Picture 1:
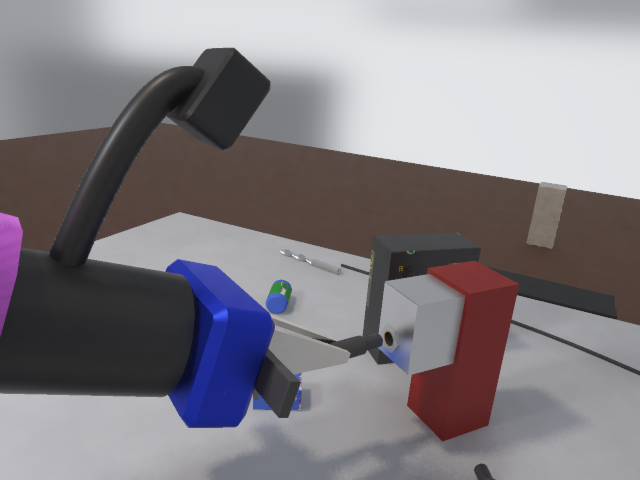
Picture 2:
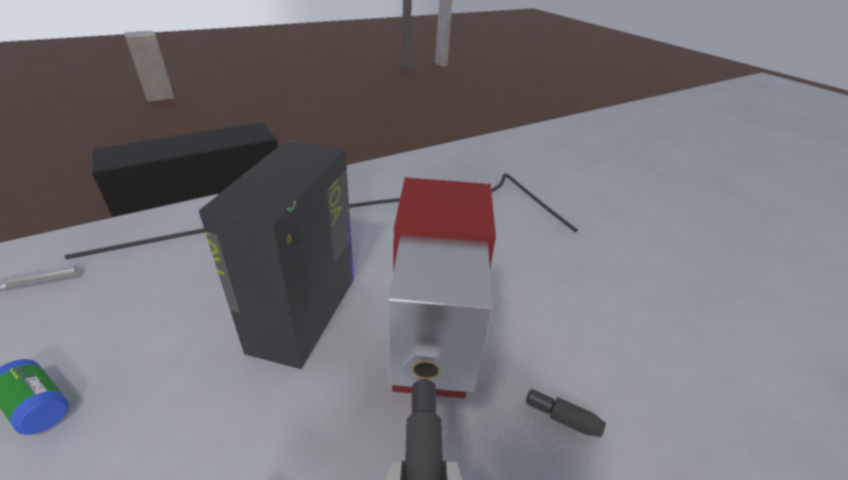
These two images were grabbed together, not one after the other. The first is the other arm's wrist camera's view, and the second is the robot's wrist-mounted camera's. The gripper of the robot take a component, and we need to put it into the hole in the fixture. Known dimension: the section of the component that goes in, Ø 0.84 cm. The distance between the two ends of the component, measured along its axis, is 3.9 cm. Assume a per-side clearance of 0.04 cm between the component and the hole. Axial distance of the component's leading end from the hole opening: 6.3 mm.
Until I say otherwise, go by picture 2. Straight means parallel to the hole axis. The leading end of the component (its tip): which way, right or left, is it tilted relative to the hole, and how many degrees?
Left, 4°

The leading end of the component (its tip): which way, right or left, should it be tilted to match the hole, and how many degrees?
Right, 4°

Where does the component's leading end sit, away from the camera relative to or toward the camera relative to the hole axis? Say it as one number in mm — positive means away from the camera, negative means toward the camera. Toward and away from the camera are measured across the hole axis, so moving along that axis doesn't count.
-1
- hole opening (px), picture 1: (388, 338)
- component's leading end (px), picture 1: (379, 339)
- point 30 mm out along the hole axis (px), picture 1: (346, 348)
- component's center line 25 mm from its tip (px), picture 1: (346, 349)
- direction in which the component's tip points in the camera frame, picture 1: [0.85, -0.13, 0.51]
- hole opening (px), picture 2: (426, 370)
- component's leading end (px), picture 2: (423, 383)
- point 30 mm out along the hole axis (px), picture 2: (419, 451)
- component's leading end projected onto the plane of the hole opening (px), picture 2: (425, 368)
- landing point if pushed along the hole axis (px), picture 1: (388, 337)

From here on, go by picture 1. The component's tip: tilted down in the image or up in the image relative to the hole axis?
up

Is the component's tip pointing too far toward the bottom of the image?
No
